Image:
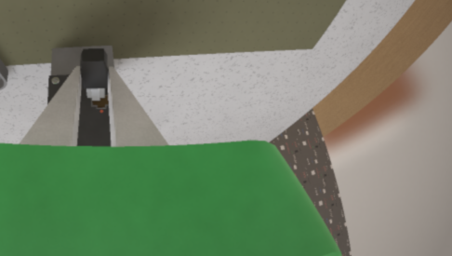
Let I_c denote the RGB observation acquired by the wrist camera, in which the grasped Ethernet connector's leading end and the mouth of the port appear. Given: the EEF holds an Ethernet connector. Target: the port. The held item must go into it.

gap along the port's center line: 7.3 mm
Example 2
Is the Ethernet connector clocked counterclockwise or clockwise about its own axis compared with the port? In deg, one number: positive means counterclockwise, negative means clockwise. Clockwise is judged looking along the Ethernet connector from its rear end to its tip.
-3
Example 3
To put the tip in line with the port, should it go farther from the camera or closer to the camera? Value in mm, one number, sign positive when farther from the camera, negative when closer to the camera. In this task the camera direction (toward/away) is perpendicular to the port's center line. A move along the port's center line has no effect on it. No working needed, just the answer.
-1.2
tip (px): [96, 93]
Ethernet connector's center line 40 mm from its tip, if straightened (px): [95, 57]
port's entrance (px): [100, 100]
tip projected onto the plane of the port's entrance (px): [96, 99]
